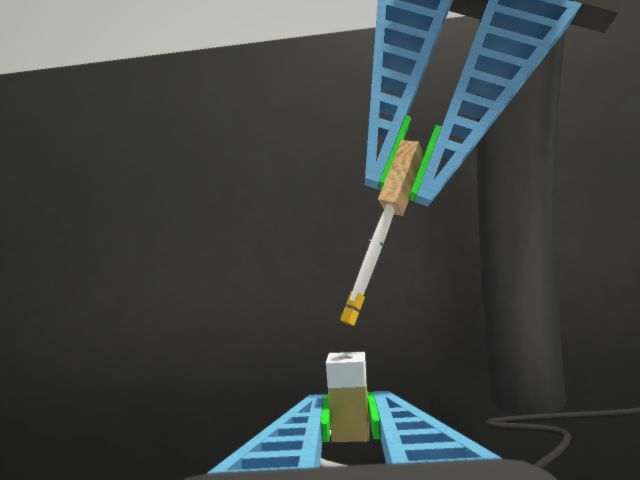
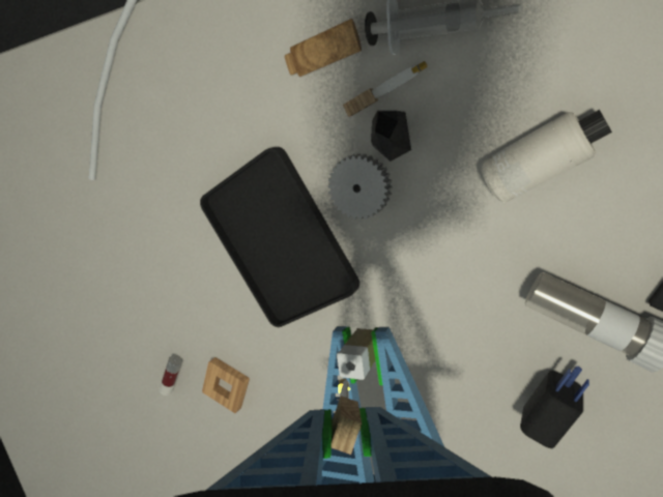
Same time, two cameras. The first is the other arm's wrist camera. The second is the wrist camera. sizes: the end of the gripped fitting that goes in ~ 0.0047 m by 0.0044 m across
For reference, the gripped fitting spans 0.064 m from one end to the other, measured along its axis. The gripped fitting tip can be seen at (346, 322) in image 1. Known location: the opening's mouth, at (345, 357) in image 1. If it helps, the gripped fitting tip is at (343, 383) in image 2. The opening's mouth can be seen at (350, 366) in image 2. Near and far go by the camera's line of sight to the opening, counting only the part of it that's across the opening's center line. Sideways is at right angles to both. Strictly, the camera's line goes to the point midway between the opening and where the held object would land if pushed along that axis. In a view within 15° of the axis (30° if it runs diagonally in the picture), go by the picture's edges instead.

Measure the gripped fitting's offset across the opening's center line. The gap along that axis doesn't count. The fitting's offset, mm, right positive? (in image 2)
1.6 mm
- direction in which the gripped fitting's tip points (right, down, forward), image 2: [0.00, 0.01, 1.00]

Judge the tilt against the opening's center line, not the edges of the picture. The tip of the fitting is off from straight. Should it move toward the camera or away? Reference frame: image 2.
toward

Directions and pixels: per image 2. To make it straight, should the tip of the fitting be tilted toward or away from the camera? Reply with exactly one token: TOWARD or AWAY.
TOWARD

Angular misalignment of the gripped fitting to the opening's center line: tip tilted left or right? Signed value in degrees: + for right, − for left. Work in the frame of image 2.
-8

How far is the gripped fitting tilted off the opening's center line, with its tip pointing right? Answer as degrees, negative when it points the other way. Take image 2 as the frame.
-8

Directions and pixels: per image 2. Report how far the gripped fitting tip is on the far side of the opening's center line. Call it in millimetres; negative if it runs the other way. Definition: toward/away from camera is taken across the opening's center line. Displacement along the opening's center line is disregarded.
+0.5
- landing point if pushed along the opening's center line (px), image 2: (352, 369)
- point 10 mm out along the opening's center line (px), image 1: (343, 325)
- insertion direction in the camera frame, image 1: [0.07, 1.00, 0.03]
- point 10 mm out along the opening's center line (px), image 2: (341, 379)
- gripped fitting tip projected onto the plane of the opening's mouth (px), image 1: (348, 358)

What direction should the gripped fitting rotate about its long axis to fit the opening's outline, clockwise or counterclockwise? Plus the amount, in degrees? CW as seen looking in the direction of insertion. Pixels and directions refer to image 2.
counterclockwise, 22 degrees

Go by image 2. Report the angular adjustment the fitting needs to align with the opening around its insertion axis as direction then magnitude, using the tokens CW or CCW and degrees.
CCW 22
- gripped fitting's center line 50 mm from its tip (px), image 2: (345, 420)
